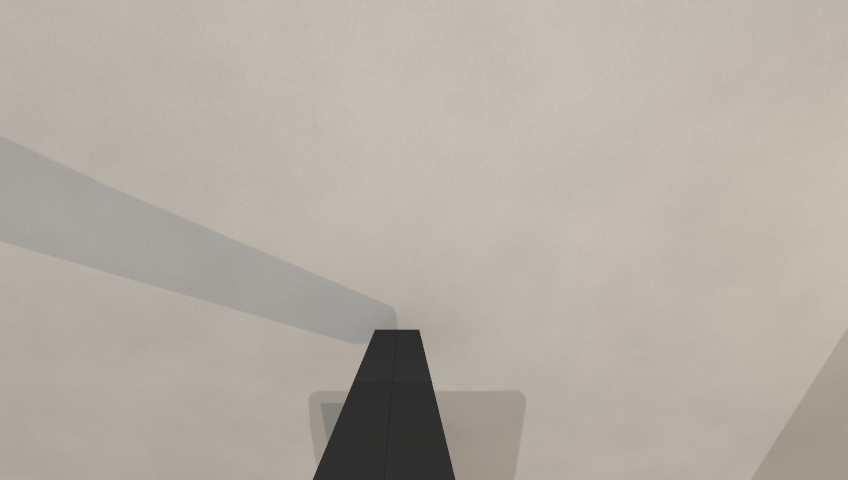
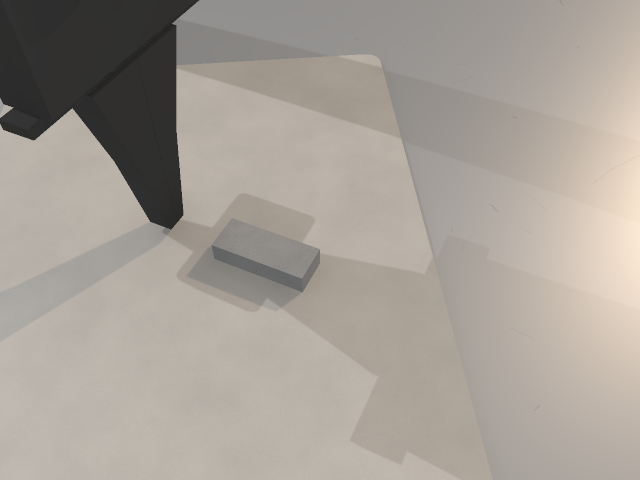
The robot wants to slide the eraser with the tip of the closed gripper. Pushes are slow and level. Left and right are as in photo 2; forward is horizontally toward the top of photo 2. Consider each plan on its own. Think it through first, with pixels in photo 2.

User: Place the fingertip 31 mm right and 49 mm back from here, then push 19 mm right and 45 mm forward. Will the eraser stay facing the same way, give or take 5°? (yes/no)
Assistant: Center of mass: (266, 254)
Path: (210, 285) to (251, 224)
Looking along the push, its line passes 19 mm left of the center of mass.
Pushing on the left turns it clockwise.
Answer: no

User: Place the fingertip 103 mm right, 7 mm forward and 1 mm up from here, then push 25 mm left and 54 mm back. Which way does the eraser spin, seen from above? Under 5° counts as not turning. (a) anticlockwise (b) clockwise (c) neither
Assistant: Center of mass: (266, 254)
Path: (341, 209) to (296, 282)
Looking along the push, its line passes 24 mm left of the center of mass.
Pushing on the left turns it clockwise.
Answer: b

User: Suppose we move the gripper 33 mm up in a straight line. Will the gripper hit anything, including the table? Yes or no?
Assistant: Path of the gripper's tip: (167, 220) to (155, 180)
Height above the table: 4 mm to 37 mm
Nothing is in the way.
Answer: No

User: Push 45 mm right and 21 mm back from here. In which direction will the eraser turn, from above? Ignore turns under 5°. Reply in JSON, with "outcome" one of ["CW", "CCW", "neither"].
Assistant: Center of mass: (266, 254)
Path: (167, 220) to (239, 246)
The line of the push goes through the center of mass.
That leaves almost no lever to turn it.
Answer: {"outcome": "neither"}

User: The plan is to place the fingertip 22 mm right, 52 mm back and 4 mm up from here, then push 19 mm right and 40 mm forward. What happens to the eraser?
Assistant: Center of mass: (266, 254)
Path: (192, 287) to (234, 230)
Looking along the push, its line passes 24 mm left of the center of mass.
Pushing on the left turns it clockwise.
Answer: It slides, and turns clockwise by about 40° (seen from above).

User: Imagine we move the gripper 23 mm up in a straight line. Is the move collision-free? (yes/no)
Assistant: Path of the gripper's tip: (167, 220) to (159, 192)
Height above the table: 4 mm to 27 mm
Nothing is in the way.
Answer: yes
